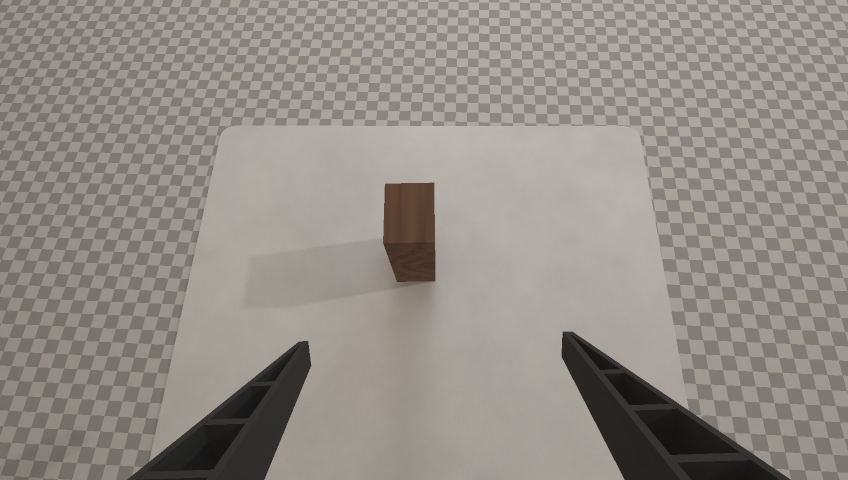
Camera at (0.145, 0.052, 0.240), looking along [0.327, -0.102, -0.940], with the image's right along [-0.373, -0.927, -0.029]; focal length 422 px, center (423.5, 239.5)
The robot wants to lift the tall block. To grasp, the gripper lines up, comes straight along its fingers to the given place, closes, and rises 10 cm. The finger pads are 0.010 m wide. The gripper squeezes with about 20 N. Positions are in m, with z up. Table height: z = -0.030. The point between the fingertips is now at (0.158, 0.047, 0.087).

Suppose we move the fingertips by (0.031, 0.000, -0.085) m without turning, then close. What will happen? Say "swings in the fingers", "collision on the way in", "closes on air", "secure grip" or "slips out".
closes on air

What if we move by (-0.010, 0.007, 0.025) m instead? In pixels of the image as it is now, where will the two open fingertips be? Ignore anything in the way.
(272, 387) and (580, 376)

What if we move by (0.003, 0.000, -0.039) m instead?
(332, 355) and (534, 347)

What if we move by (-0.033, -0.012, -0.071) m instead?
(393, 422) and (575, 416)

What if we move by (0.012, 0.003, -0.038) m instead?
(319, 338) and (518, 330)

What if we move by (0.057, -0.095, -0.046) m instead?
(477, 186) and (648, 179)

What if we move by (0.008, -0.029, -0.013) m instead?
(381, 308) and (607, 299)
